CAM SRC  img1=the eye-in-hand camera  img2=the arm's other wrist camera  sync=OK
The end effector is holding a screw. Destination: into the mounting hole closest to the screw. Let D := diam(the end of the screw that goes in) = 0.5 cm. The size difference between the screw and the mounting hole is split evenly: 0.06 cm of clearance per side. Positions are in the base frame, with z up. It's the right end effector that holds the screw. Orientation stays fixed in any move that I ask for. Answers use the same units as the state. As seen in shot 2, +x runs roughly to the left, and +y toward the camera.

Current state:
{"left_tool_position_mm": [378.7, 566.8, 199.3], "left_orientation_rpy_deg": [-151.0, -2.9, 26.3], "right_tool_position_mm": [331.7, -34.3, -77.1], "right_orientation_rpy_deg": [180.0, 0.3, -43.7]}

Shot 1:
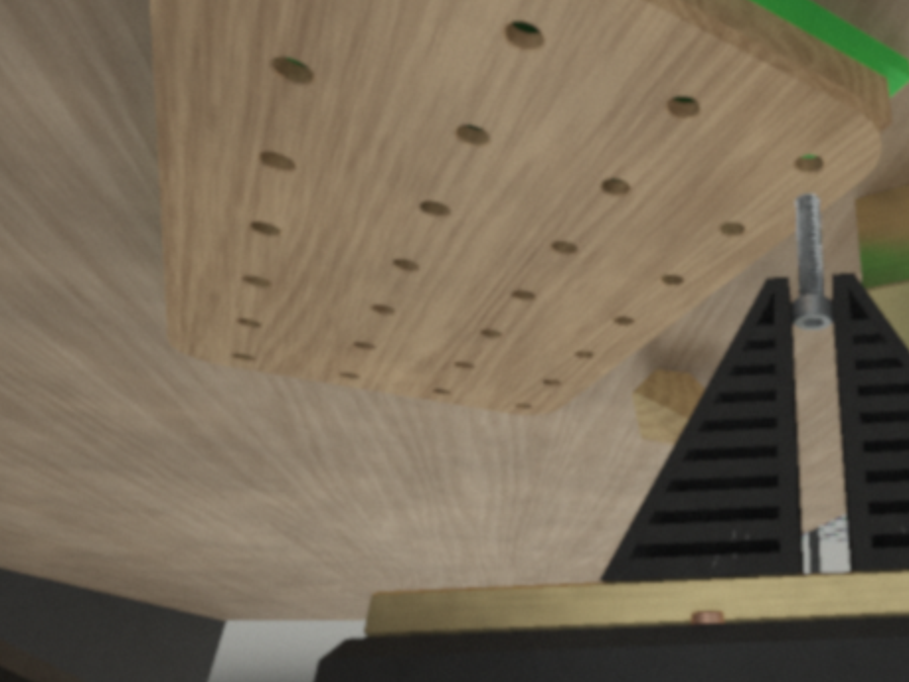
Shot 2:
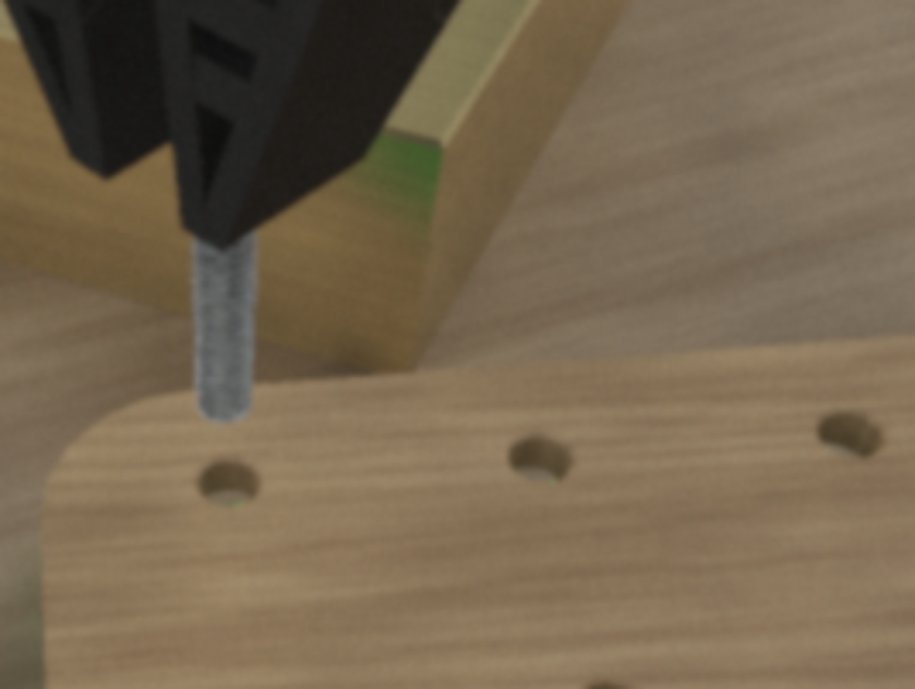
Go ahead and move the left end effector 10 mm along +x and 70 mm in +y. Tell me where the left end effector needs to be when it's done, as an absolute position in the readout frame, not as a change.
[388.7, 636.8, 199.3]
